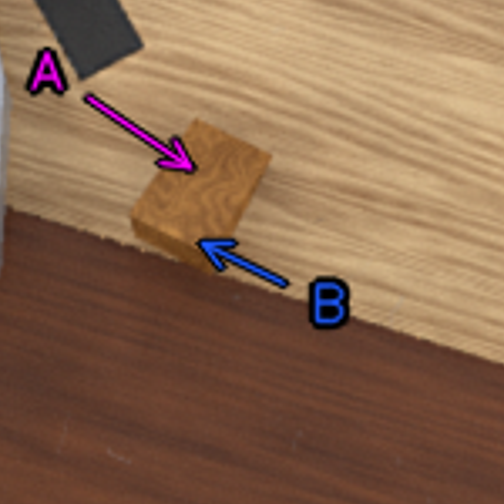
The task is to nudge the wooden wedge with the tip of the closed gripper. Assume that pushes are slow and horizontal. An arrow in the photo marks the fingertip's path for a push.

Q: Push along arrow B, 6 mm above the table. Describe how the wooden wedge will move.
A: It slides, and turns clockwise by about 25° (seen from above).
